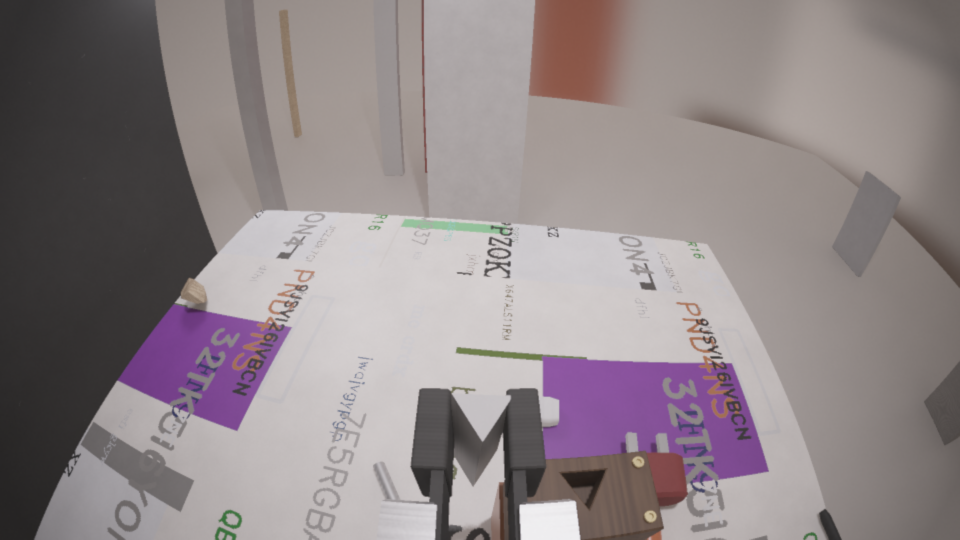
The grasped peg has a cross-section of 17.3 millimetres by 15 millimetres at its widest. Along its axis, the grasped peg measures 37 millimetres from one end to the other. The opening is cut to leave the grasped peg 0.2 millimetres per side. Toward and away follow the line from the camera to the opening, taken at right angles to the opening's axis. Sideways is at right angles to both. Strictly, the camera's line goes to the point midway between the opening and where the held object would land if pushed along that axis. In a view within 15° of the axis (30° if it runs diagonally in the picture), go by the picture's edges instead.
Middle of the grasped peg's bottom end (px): (473, 461)
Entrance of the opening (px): (585, 483)
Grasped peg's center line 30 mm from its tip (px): (480, 422)
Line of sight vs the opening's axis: 25 deg
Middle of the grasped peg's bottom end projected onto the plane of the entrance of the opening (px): (473, 467)
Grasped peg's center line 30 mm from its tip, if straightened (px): (474, 422)
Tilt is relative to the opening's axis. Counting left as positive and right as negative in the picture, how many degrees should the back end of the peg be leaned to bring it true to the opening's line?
3°
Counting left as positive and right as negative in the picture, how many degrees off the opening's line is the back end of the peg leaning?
-3°
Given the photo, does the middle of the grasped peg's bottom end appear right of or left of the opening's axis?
Left
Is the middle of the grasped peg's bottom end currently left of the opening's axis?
Yes
